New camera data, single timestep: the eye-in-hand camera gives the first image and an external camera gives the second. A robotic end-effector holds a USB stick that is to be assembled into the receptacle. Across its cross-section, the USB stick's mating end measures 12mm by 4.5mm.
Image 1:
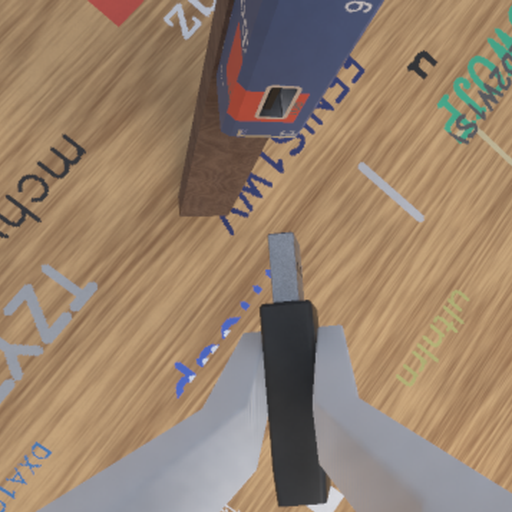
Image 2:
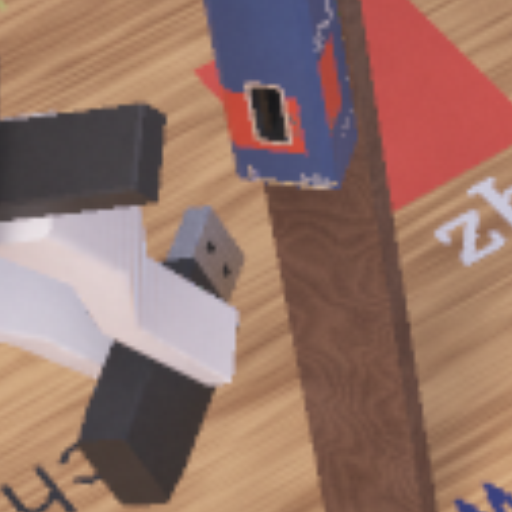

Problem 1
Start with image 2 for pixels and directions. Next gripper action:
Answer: Twist the USB stick 20 deg clockwise, as seen from its tail end. Shift the USB stick 0.9 mm right. Then guide it straight in.
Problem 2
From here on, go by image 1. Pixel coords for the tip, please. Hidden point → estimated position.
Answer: (284, 239)
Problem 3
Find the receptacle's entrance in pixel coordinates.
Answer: (277, 103)
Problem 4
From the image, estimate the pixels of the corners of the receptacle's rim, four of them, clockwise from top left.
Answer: (271, 86), (298, 88), (282, 117), (258, 116)
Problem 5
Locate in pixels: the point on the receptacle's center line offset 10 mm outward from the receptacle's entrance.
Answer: (282, 157)
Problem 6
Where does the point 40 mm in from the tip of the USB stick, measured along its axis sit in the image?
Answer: (302, 462)
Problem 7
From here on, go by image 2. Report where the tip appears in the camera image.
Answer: (216, 232)
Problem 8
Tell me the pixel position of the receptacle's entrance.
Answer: (268, 114)
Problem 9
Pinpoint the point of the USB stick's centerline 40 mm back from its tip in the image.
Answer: (135, 440)
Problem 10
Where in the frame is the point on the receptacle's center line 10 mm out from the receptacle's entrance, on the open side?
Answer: (250, 161)
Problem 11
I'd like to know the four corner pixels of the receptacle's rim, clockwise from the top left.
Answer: (248, 85), (278, 88), (288, 142), (258, 139)
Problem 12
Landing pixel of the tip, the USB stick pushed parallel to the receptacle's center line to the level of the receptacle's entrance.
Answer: (262, 112)
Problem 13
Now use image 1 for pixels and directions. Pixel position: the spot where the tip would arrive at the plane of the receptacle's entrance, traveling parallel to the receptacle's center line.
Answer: (272, 102)
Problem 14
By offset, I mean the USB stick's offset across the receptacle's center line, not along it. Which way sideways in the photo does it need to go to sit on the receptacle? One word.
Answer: right
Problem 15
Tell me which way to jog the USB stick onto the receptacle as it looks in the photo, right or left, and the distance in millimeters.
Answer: Right, 0.9 millimeters
